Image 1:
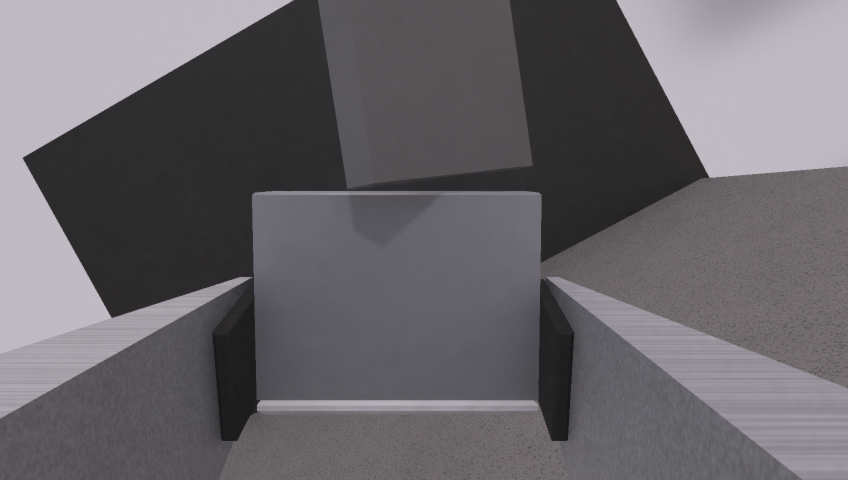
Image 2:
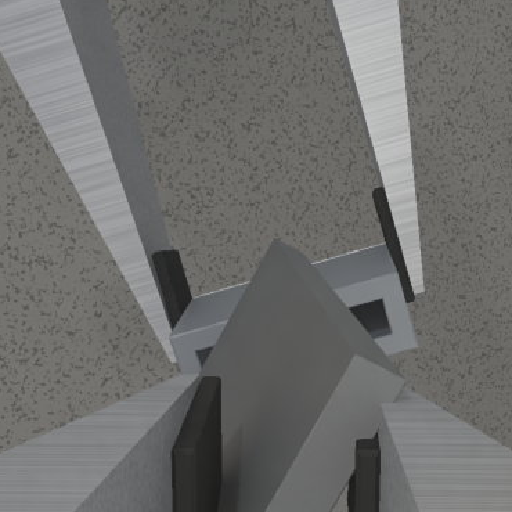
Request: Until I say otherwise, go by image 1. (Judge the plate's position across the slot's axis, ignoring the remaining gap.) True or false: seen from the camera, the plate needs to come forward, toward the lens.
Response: False
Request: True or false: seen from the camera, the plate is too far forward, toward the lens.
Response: True
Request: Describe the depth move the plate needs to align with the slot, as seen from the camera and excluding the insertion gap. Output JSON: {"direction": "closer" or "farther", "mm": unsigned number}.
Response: {"direction": "farther", "mm": 6.1}
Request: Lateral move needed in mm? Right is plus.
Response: -8.3 mm
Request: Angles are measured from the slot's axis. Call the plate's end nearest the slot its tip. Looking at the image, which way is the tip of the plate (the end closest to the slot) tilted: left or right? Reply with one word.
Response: right
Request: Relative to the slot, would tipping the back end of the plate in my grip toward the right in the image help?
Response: Yes
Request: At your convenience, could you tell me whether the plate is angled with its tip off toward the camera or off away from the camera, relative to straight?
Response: Toward
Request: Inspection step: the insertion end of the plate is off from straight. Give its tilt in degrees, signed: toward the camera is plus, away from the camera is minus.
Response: 2°
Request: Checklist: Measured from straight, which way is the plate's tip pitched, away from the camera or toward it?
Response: The tip is pitched 2° toward the camera.
